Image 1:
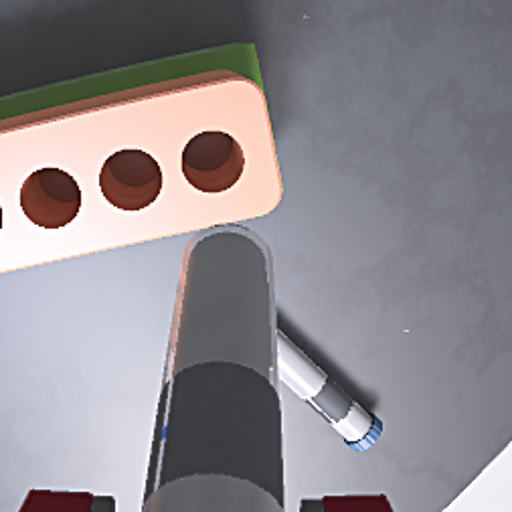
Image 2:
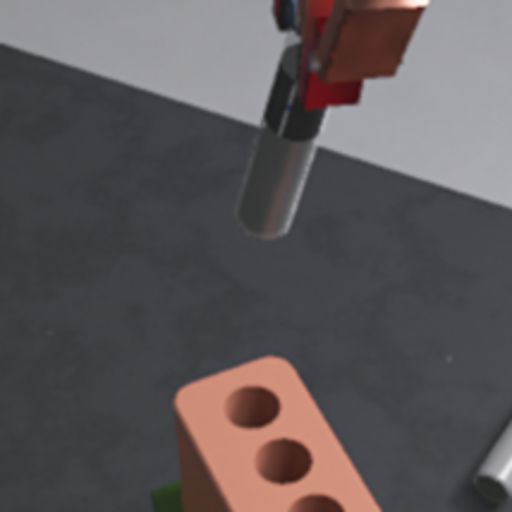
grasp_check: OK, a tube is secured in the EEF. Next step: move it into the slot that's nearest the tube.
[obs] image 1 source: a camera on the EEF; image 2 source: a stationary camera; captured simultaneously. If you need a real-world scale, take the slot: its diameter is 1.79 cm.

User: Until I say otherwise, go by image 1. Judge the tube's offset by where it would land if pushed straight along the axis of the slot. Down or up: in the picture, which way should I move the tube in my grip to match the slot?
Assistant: up
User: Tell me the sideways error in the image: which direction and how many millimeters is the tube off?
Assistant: Left, 3.0 mm
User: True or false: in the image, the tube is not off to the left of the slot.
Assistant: False
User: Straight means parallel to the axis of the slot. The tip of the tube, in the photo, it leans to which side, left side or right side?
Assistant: right
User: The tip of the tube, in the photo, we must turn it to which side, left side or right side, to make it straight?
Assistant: left
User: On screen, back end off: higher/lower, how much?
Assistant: Lower, 13°
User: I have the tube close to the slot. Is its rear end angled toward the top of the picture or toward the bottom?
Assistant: Bottom
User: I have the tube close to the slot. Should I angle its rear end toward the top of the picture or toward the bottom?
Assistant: Top
